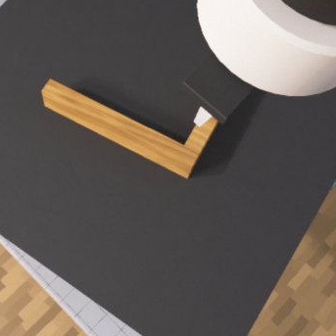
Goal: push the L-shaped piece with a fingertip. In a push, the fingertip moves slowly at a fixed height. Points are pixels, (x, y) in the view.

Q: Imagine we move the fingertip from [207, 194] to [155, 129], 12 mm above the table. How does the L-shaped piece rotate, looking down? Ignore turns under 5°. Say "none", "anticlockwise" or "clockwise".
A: none
